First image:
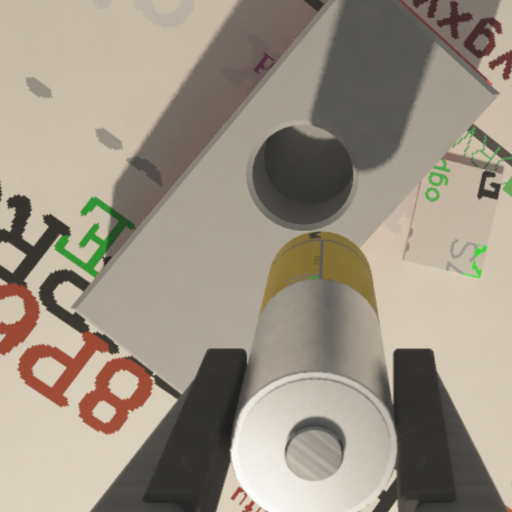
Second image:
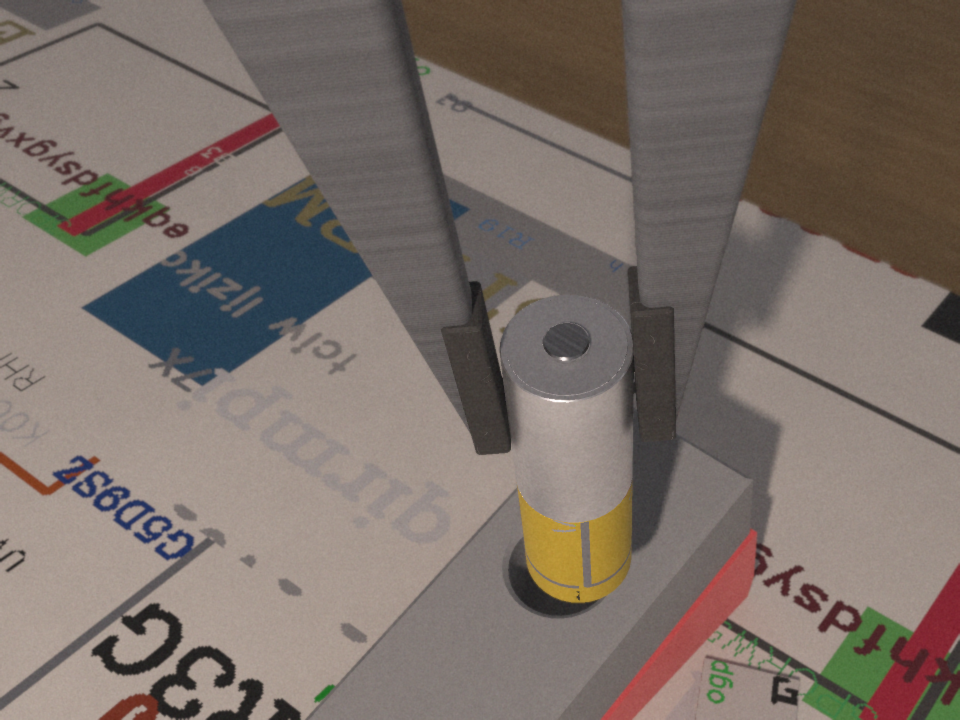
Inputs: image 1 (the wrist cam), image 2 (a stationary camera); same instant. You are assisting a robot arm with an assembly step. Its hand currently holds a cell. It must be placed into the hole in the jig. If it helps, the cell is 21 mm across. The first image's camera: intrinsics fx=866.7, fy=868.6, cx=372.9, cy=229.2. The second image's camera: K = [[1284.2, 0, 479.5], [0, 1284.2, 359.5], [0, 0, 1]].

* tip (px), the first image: (320, 281)
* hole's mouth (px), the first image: (302, 176)
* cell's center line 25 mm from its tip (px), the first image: (318, 324)
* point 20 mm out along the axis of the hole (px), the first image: (295, 193)
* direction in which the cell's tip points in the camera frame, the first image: [-0.05, -0.24, 0.97]
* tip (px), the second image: (578, 555)
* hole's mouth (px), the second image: (559, 564)
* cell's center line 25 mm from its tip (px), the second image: (574, 491)
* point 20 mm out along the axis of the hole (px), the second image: (551, 522)
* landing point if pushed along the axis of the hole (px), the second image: (589, 625)
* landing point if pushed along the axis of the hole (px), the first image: (328, 239)

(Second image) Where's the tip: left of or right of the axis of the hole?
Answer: right

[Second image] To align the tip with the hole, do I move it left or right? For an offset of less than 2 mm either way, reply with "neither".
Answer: left

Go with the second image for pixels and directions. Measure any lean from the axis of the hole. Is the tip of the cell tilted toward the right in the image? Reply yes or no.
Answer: no

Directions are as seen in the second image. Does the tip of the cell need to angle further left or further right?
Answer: Further right

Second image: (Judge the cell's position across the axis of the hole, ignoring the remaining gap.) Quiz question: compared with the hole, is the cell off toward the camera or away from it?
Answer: Toward it

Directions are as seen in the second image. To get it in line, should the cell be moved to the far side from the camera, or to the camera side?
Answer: To the far side from the camera, 15.8 mm.

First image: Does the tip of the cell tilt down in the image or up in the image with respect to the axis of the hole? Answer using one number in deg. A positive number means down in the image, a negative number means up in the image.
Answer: 0
